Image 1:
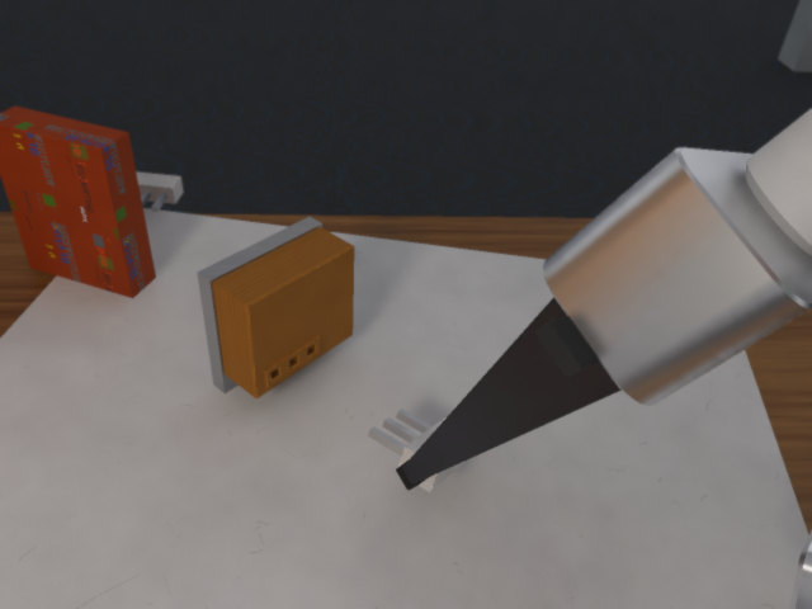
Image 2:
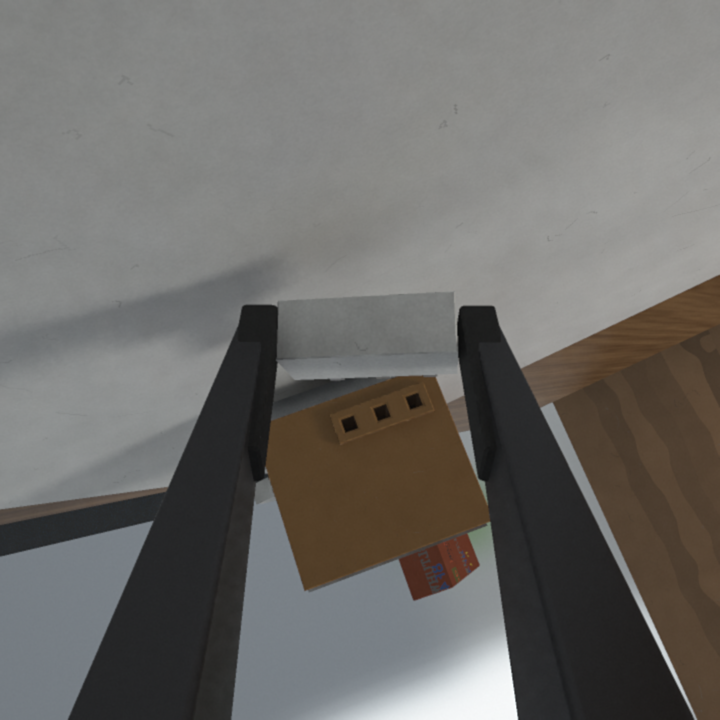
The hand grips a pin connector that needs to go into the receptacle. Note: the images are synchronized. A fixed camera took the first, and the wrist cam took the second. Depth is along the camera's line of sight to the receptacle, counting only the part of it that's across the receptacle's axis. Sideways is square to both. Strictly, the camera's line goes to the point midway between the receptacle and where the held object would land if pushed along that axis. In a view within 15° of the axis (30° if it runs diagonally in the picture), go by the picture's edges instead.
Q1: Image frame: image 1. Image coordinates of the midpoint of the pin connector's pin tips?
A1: [385, 421]

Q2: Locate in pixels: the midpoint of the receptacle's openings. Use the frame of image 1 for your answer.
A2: [294, 362]

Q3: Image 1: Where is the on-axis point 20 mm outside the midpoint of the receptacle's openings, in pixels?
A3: [322, 382]

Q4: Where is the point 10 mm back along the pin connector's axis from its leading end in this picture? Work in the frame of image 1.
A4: [403, 432]

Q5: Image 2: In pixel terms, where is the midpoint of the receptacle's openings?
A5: [381, 412]

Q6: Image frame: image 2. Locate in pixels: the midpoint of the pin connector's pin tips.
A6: [383, 371]

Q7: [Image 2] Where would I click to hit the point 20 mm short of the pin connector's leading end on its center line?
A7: [374, 349]

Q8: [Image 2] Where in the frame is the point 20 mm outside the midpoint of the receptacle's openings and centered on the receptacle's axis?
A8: [382, 399]

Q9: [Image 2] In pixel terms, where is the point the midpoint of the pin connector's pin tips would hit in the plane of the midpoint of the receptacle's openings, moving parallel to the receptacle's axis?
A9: [381, 417]

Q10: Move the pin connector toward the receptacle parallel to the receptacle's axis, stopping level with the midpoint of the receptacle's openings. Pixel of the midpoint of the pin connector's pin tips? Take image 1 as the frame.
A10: [295, 358]

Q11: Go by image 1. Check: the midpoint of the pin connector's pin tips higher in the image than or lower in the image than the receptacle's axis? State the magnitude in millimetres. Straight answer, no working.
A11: 1.8 mm higher

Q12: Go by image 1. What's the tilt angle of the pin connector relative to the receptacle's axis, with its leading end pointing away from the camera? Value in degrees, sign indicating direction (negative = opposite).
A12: -5.3

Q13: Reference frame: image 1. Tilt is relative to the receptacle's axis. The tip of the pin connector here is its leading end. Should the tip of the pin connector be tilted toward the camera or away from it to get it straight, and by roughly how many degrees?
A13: Away from the camera, 5.3°

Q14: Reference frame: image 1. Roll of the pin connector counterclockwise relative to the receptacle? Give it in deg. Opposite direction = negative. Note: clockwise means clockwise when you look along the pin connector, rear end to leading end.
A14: -19.6

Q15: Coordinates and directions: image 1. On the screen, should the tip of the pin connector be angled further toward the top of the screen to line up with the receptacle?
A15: Yes

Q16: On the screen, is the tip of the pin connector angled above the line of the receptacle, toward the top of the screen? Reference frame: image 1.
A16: No

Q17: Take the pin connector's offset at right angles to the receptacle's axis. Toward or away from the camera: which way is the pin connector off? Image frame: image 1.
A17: Toward the camera

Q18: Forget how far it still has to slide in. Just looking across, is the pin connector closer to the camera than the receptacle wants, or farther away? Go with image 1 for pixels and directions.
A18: closer
